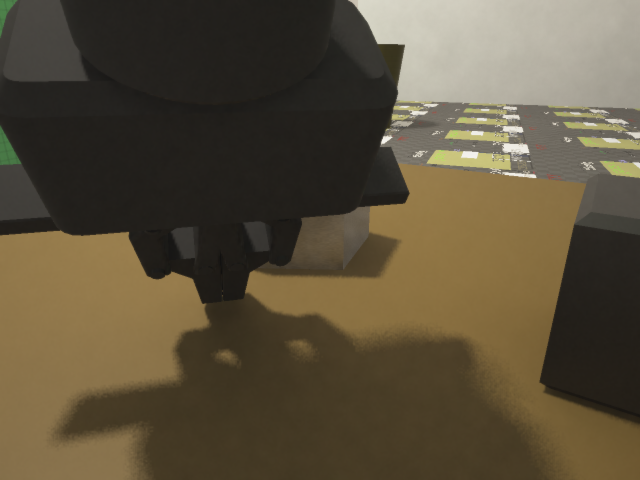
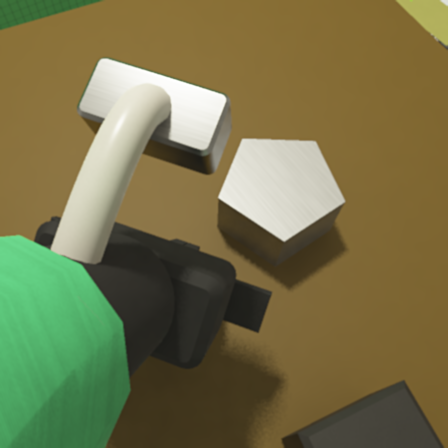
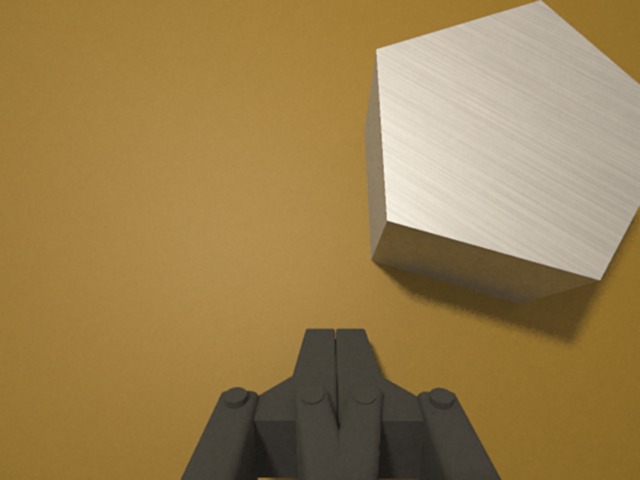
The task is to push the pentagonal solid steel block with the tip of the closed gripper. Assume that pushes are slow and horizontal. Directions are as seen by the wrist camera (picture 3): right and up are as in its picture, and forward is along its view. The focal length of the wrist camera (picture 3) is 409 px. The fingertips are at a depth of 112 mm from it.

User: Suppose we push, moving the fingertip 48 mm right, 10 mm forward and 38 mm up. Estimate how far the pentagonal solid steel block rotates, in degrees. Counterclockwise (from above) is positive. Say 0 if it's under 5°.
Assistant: 18

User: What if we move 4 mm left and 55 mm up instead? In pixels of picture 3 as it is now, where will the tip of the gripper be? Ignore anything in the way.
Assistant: (320, 153)
